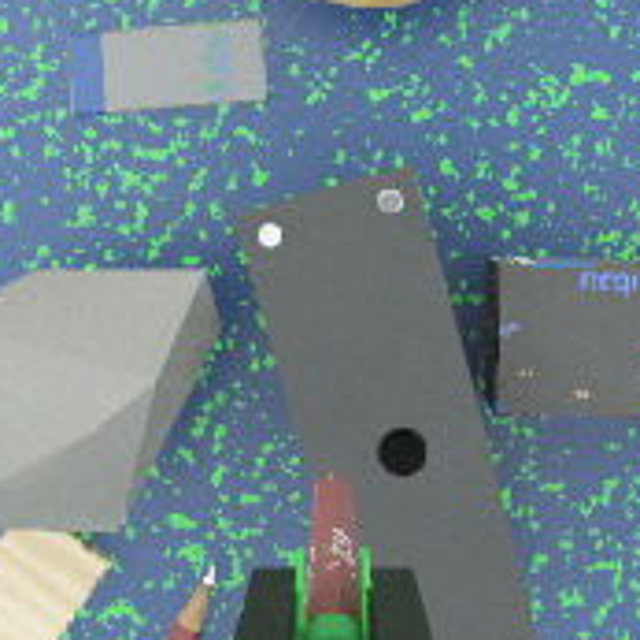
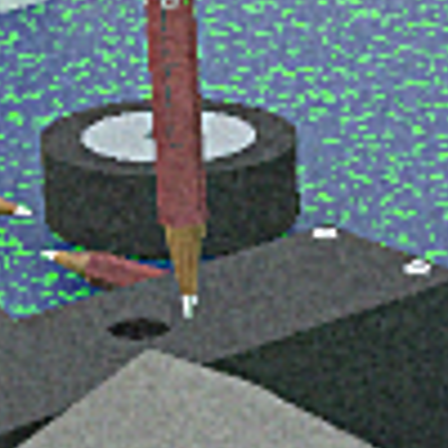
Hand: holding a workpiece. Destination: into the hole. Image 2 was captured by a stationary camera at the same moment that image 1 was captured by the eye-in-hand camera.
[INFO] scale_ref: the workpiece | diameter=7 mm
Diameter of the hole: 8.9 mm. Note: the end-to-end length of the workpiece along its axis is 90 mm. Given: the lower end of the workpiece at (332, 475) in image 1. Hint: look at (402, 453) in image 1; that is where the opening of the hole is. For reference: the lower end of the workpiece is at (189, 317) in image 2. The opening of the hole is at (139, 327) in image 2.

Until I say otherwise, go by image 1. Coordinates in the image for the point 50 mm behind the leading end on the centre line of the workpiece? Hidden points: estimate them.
(332, 558)

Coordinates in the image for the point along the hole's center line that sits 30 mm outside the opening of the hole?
(404, 493)

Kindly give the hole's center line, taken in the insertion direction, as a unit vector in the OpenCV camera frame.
[0.05, -0.18, 0.98]

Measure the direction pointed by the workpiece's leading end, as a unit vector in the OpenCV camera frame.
[0.00, -0.18, 0.98]

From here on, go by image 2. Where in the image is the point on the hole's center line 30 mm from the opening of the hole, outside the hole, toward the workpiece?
(129, 136)

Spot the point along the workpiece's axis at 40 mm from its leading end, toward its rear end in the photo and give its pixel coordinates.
(172, 48)

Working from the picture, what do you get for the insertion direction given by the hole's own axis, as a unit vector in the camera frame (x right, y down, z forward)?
[-0.04, 0.90, 0.43]

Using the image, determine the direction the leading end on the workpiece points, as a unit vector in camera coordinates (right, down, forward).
[-0.01, 0.92, 0.39]

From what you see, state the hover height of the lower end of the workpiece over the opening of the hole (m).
0.005 m

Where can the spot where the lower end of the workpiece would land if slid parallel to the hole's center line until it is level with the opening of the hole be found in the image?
(191, 352)

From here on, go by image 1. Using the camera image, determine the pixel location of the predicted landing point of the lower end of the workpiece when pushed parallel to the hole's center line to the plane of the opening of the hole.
(334, 468)

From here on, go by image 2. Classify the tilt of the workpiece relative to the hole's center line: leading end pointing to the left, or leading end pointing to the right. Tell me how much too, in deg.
right, 1 degree

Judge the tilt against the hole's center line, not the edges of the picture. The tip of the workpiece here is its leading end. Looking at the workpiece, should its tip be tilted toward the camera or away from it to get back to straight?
away

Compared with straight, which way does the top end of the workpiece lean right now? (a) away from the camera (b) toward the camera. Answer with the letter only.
a

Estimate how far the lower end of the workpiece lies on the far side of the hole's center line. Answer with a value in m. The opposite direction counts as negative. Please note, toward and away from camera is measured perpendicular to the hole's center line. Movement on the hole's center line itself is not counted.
-0.010

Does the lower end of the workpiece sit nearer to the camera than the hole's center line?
yes

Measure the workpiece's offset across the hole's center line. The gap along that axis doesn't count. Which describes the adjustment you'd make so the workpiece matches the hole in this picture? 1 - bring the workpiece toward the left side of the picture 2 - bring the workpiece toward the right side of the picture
1

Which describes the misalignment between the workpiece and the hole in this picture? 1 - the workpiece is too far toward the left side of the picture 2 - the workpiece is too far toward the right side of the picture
2

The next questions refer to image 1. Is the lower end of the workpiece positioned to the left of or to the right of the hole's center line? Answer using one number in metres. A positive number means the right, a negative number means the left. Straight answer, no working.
-0.012

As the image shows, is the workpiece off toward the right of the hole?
No
